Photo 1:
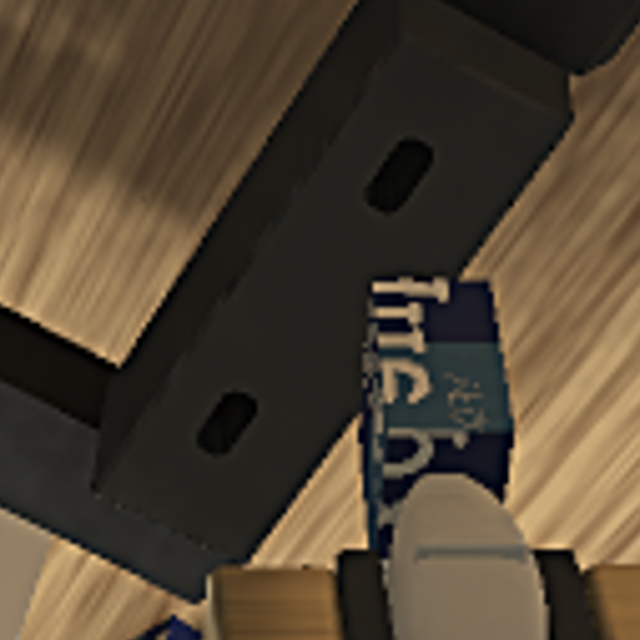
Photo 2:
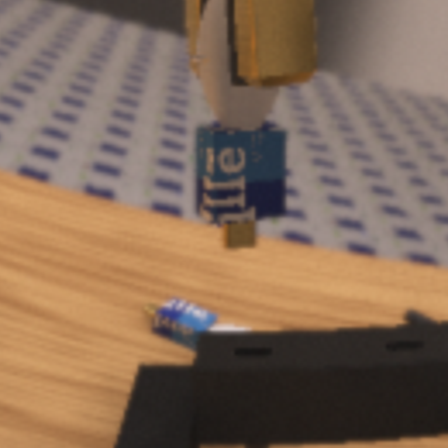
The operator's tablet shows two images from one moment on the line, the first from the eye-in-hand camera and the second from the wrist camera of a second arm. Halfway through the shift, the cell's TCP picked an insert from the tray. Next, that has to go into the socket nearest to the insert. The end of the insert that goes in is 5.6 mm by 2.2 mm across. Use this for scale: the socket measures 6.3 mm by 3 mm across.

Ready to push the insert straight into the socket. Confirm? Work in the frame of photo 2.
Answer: No. Swing the insert's tail end 3° to the left and 6° nearer to the camera, pivoting on its tip. Twist it 27° clockwise, as seen from its tail end. Shift the insert 1.4 mm to the right. Then push it straight in.

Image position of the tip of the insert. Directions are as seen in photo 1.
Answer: (416, 309)

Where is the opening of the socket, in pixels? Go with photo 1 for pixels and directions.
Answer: (399, 176)

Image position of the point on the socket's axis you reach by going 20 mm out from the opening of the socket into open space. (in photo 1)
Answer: (400, 326)

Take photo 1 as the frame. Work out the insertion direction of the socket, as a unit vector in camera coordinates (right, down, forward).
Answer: [0.10, -0.58, 0.81]

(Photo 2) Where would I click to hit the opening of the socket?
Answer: (252, 351)

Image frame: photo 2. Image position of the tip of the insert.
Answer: (239, 246)

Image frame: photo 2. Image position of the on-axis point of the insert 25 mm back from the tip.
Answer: (241, 94)

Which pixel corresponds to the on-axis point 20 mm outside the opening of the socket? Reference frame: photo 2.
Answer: (248, 245)

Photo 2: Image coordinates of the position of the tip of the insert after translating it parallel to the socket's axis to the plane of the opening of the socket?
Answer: (244, 350)

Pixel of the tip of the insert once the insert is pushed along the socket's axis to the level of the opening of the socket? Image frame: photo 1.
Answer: (413, 162)

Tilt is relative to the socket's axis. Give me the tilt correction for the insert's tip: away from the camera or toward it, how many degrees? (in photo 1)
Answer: Away from the camera, 5°

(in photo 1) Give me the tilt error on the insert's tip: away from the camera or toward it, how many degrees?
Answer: Toward the camera, 5°
